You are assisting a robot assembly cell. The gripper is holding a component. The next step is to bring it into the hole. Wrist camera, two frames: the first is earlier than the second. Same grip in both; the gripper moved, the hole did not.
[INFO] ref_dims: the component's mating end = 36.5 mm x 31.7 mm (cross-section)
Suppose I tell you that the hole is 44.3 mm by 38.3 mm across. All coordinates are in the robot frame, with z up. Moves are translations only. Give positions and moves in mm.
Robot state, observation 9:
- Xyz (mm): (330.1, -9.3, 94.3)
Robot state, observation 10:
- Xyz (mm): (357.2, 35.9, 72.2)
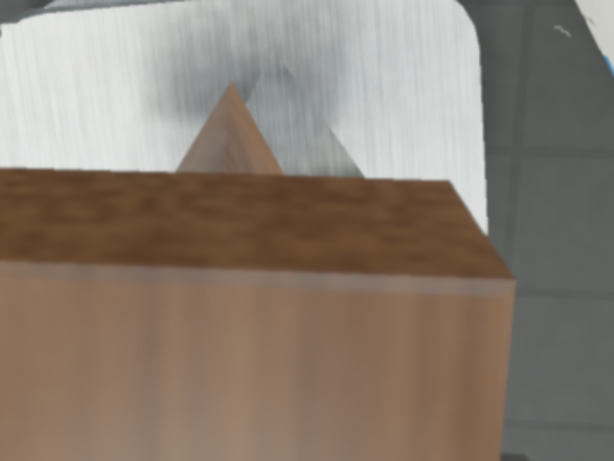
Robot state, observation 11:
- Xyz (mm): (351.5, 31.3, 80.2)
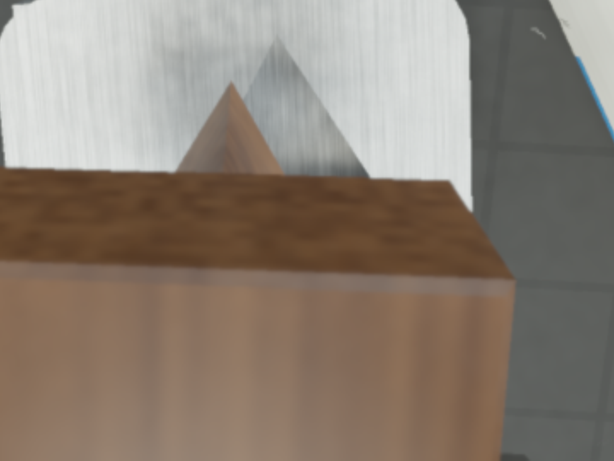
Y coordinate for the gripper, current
31.3
